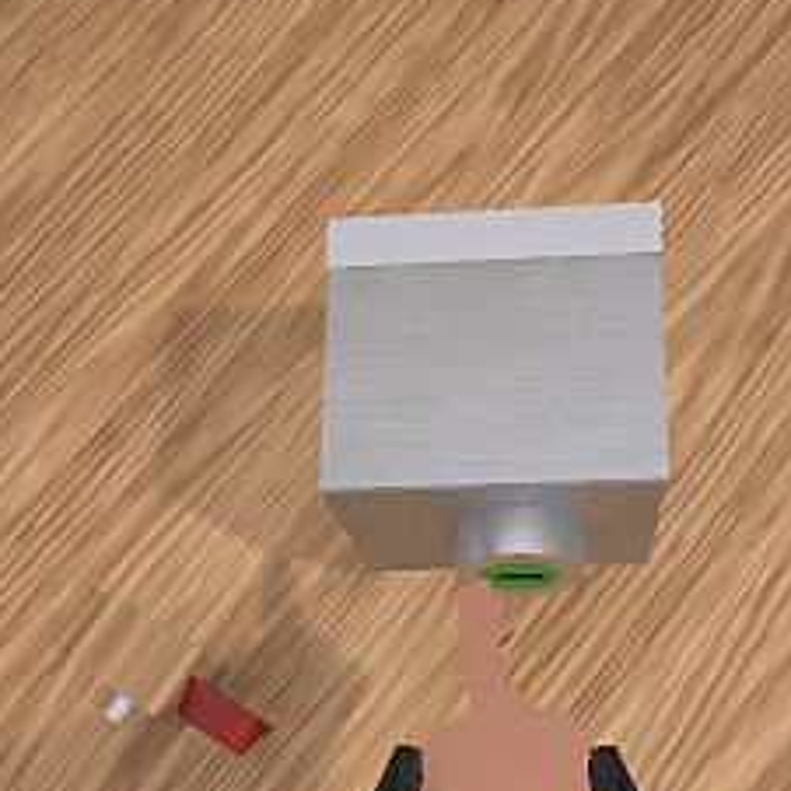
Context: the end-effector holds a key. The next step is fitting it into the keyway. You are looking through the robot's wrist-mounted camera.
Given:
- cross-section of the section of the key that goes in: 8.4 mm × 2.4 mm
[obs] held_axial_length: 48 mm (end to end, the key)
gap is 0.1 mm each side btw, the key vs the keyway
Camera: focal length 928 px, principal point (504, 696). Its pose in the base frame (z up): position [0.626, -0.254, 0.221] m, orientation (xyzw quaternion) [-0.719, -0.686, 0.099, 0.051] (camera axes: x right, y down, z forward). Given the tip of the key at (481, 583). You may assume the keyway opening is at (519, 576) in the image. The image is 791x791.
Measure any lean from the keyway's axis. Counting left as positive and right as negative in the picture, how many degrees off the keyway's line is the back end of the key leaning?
-7°
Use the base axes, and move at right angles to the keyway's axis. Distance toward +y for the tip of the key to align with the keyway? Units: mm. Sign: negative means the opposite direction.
6
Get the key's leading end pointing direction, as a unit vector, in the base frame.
[-0.99, -0.09, -0.09]
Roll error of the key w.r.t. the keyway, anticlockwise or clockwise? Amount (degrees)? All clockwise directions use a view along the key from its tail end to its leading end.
Can't tell exactly from this view: somewhere between 24° clockwise and 9° anticlockwise. A closer look or another angle would help.
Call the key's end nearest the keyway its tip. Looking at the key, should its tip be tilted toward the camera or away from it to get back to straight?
toward
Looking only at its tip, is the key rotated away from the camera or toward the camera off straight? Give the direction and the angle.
Away from the camera, 6°
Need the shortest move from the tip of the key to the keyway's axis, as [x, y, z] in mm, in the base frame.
[0.2, 5.9, -10.1]
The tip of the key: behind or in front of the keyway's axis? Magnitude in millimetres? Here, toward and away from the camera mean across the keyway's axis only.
in front, 10 mm
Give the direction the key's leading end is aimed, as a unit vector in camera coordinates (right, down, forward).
[-0.12, -0.95, 0.30]
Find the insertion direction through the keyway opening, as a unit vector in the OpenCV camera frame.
[0.00, -0.98, 0.21]
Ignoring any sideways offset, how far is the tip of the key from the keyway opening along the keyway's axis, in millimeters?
5 mm
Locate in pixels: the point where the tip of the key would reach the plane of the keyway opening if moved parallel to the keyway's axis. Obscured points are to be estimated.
(481, 557)
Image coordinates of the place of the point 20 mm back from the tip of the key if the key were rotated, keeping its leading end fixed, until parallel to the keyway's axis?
(480, 701)
